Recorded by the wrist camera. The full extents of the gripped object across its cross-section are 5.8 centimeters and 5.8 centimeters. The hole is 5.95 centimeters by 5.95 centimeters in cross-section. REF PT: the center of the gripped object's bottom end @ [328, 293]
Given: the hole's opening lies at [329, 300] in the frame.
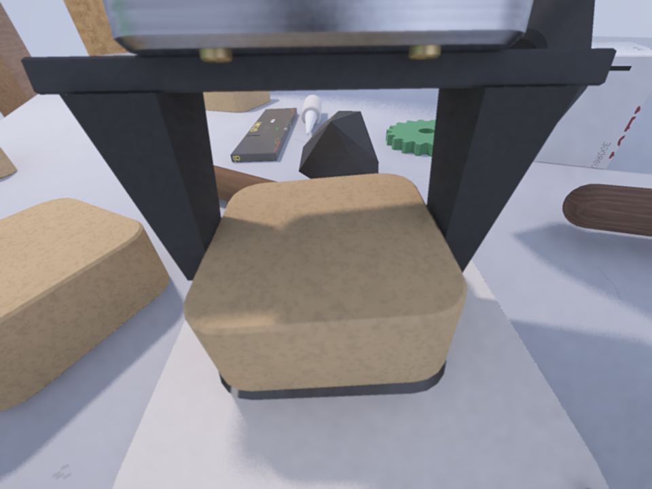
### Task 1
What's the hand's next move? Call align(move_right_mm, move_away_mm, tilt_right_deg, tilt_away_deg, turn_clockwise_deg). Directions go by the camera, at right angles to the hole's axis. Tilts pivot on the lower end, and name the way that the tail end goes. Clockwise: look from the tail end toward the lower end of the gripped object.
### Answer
align(0.0, -0.1, 2, 1, 0)
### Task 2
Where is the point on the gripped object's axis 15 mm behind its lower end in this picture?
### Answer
[324, 257]
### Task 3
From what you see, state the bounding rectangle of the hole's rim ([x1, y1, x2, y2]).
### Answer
[207, 238, 459, 402]
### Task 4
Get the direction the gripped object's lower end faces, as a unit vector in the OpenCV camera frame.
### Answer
[0.08, 0.77, 0.64]
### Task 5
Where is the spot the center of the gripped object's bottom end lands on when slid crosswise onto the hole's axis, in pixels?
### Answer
[328, 293]
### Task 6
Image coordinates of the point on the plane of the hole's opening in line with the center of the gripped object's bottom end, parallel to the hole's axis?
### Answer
[329, 299]
